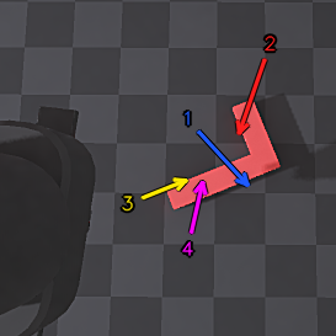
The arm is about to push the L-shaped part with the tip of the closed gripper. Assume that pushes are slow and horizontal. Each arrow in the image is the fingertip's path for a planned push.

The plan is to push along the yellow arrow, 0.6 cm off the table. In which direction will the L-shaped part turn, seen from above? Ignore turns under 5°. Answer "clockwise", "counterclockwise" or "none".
none
